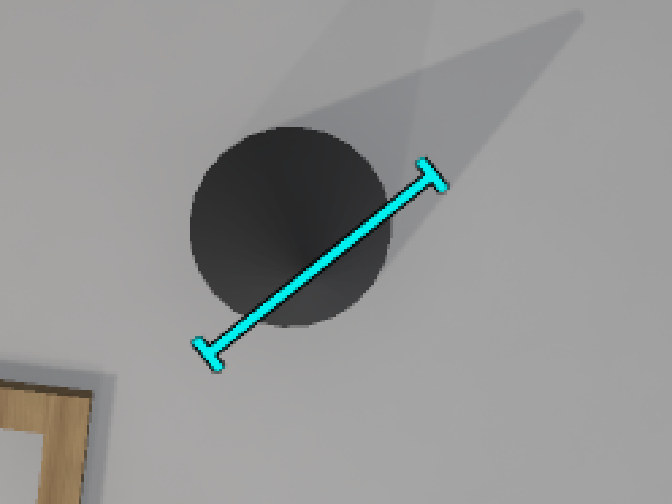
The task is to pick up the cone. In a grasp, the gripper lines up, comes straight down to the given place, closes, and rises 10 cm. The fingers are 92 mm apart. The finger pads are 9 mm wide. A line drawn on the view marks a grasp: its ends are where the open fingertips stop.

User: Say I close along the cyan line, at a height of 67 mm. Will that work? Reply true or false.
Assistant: true
